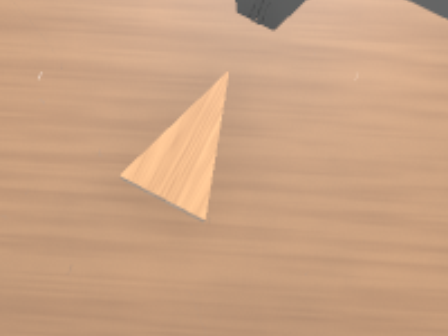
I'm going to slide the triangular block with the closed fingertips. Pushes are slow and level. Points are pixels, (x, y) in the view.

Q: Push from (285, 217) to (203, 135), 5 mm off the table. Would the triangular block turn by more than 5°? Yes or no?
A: Yes
